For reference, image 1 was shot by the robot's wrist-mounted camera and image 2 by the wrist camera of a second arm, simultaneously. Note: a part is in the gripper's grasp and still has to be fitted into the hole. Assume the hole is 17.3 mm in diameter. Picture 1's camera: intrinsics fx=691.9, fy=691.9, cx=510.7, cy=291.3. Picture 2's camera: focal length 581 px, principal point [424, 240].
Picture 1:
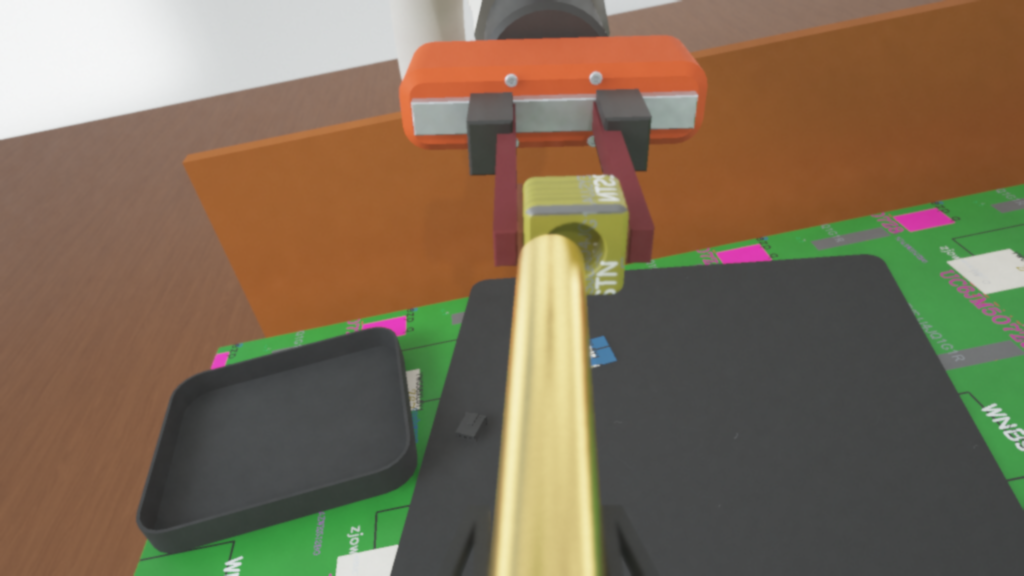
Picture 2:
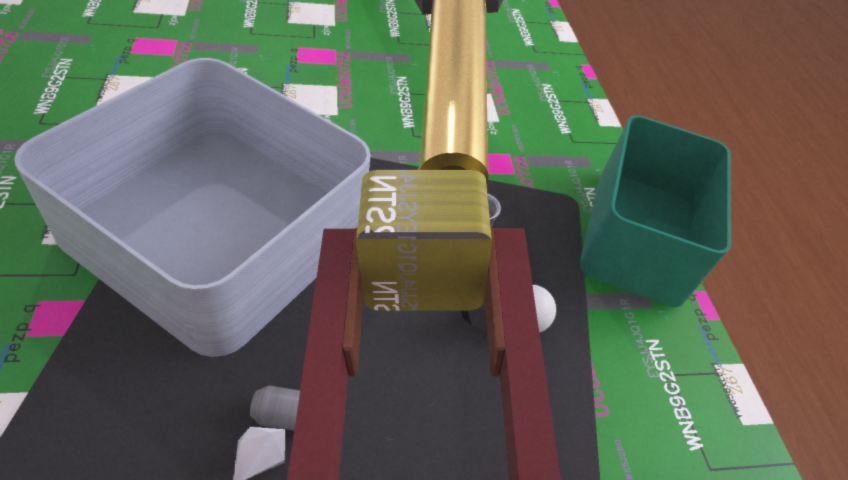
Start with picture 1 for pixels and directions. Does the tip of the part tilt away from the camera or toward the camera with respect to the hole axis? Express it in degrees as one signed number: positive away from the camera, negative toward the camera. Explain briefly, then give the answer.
Tip at [550, 264]
50 mm back along its center line: [549, 390]
If it were straight, that would be at [562, 398]
The difference has a component of 8.2 px toward the camera
At about 3.77 px/mm, that's 8.2 / 3.77 = 2.2 mm
Its rear end leans asin(2.2 / 50) = 3° that way, so its tip points away from the camera
Final answer: 3
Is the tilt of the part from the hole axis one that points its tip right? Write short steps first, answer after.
Tip at [550, 264]
50 mm back along its center line: [549, 390]
If it were straight, that would be at [562, 398]
The difference has a component of 12.4 px left
At about 5.08 px/mm, that's 12.4 / 5.08 = 2.4 mm
Its rear end leans asin(2.4 / 50) = 3° that way, so its tip points right
Final answer: Yes
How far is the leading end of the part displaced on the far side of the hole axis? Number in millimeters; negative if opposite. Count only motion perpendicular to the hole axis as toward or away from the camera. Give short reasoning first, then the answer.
Picture 1: tip at [550, 264], hole at [573, 252]
Picture 2: tip at [453, 177], hole at [427, 207]
Let g be the gap along the axis, d the offset away from picture 1's camera, and s the offset to the right in picture 1
s ≈ -6.1 mm
In picture 1 it looks 2.2 mm out along the axis: 0.52 g + 0.85 d + 0.03 s = 2.2
In picture 2 it looks 7.2 mm out along the axis: 0.74 g - 0.67 d + 0.08 s = 7.2
Solving: g = 8.3 mm, d = -2.3 mm
Final answer: -2.3
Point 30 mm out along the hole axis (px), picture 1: [582, 318]
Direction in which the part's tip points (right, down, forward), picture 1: [0.05, -0.53, 0.85]
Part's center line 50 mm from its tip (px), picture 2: [457, 54]
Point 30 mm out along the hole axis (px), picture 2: [426, 125]
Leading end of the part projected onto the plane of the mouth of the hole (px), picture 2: [454, 203]
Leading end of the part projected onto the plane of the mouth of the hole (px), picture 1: [549, 247]
